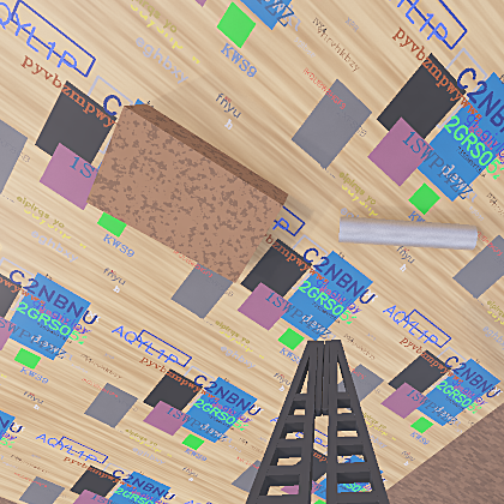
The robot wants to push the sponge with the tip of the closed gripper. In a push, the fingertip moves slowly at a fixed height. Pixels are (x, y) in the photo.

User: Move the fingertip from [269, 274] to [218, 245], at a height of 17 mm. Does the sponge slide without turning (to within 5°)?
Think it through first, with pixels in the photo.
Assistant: In the photo, it goes mostly left.
The center of mass is at [193, 198].
The push's line passes below the center of mass.
Pushing left, below the center of mass, turns it clockwise.
Answer: No.
